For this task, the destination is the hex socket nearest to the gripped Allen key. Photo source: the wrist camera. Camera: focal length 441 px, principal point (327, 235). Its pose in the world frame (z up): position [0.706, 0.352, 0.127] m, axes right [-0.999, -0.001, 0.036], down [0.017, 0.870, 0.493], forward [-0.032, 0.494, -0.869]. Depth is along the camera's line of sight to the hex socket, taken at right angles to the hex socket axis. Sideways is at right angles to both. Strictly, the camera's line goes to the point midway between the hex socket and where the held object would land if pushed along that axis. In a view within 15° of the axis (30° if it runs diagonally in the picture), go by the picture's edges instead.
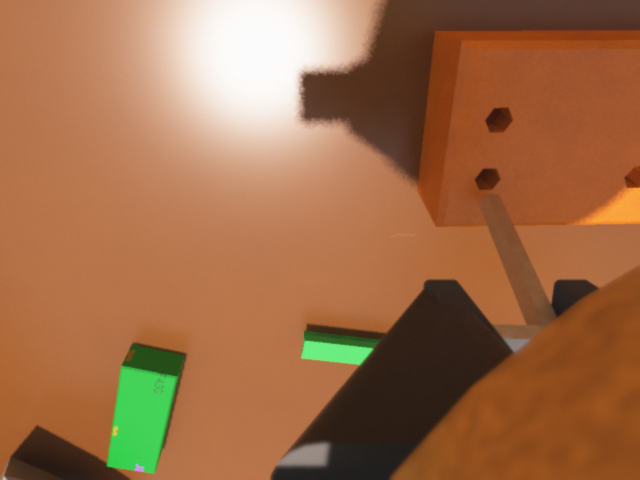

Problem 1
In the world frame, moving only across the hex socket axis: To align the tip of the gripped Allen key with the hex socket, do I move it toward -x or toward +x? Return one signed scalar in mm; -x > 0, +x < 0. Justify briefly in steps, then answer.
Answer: Move to the right ≈ 3.1 mm, along [-0.71, -0.70, 0.00]
Move away from the viewer ≈ -3.1 mm, along [-0.70, 0.71, 0.00]
x: 3.1 × -0.71 + -3.1 × -0.7 = 0.0 mm
So: 0.0
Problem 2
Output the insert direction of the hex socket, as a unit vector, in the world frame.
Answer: [0.00, 0.00, -1.00]
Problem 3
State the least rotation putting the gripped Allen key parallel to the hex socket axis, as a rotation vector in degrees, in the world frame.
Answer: [11, -4, 0]
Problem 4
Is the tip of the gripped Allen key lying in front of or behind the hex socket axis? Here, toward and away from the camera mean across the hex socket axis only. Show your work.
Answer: Tip at (489, 201), hex socket at (487, 179)
Gap along the axis ≈ 3.9 mm
Pushed straight in, it lands at (484, 195)
Its miss has a component of 10.5 px away from the viewer
Scale that way ≈ 3.4 px/mm
Offset = 10.5 / 3.4 = 3.1 mm
So: Behind
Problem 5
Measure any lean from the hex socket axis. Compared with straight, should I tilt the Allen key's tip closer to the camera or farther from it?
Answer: Farther from the camera.
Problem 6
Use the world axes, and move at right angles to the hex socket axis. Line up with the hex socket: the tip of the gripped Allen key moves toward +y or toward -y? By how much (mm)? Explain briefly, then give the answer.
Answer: Move to the right ≈ 3.1 mm, along [-0.71, -0.70, 0.00]
Move away from the viewer ≈ -3.1 mm, along [-0.70, 0.71, 0.00]
y: 3.1 × -0.7 + -3.1 × 0.71 = -4.4 mm
So: 4.4 mm -y
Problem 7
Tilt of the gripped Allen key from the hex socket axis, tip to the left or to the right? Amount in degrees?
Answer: 10° right
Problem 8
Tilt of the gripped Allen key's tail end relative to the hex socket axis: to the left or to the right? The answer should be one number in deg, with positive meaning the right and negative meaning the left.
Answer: -10
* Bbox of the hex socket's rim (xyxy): [475, 168, 500, 190]
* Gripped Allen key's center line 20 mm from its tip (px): (513, 256)
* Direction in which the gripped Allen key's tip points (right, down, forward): [0.03, -0.64, 0.76]
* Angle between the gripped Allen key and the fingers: 25°
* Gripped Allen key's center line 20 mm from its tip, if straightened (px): (524, 242)
